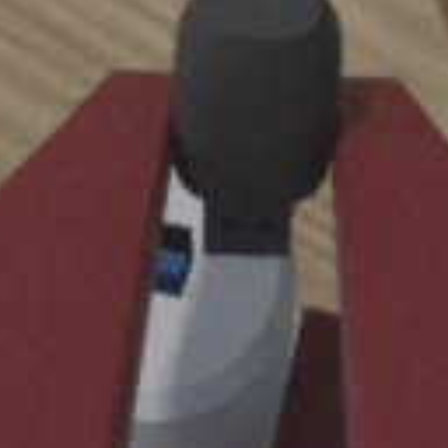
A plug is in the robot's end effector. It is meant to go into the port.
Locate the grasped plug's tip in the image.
[247, 220]

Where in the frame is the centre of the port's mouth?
[154, 254]

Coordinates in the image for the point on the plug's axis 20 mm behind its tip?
[255, 94]

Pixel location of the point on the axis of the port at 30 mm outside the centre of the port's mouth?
[148, 78]

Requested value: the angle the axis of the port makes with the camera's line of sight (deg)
29

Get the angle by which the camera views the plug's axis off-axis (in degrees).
29

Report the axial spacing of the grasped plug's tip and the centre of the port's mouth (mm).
15.0

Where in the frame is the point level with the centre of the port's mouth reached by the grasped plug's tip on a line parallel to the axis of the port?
[243, 300]

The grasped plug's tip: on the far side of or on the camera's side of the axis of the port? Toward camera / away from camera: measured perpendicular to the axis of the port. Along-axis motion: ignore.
camera's side

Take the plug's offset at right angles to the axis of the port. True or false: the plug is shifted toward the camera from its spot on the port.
True

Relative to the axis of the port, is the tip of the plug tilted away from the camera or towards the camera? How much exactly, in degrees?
1° away

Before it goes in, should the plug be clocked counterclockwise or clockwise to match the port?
clockwise
